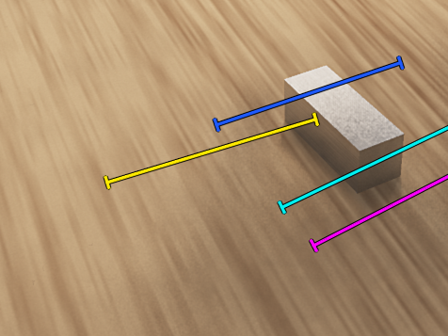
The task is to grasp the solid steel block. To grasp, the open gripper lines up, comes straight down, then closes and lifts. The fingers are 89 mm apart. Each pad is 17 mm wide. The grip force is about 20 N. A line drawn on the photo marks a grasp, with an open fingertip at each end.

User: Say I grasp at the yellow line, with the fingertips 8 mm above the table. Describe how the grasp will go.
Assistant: A finger hits the solid steel block on the way in.
